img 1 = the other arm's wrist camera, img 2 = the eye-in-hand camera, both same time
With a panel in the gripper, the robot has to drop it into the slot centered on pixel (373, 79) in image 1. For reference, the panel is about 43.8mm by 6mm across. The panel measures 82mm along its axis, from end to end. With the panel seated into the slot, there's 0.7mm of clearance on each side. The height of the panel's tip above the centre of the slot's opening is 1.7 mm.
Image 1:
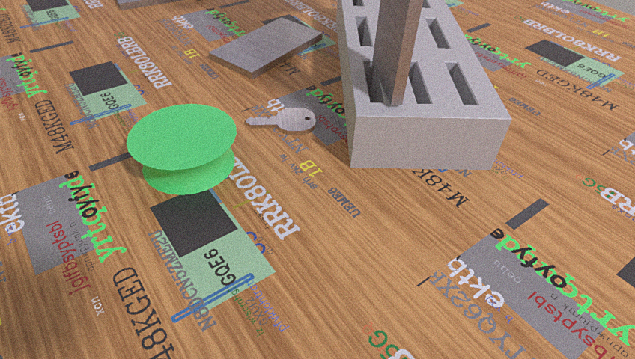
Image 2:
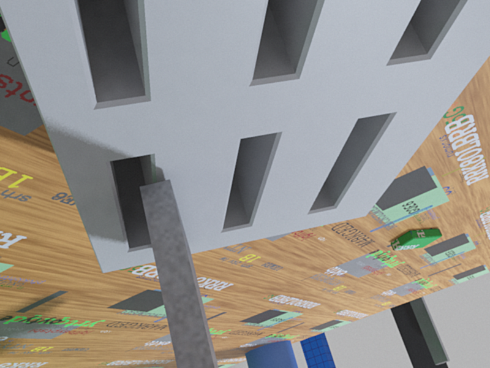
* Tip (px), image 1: (386,82)
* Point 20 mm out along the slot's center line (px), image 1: (377,46)
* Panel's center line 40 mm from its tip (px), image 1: (398,10)
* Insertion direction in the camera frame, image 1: [-0.03, 0.72, 0.69]
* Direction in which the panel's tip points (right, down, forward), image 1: [-0.03, 0.72, 0.69]
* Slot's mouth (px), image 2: (138,211)
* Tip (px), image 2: (169,224)
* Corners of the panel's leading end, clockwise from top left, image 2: (139,185), (169,178), (190,251), (168,257)
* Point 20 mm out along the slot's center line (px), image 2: (156,299)
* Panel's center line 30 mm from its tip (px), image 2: (198,354)
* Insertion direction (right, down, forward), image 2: [-0.26, -0.87, 0.41]
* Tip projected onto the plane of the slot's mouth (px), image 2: (167,217)
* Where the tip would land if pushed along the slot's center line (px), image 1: (385,85)
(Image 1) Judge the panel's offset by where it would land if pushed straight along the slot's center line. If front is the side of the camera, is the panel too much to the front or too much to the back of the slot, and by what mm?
Too much to the front, 5 mm.
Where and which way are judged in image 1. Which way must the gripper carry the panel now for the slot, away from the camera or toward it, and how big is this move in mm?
Away from the camera, 5 mm.
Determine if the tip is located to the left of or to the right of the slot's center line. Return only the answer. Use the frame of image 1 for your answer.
Right
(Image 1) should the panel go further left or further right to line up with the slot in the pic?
further left
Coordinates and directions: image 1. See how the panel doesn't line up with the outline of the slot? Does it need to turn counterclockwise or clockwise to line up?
clockwise
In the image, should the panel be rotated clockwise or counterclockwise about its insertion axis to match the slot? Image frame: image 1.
clockwise
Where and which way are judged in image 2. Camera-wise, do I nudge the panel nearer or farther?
nearer
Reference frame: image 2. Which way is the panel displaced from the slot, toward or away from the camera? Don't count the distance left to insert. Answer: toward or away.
away
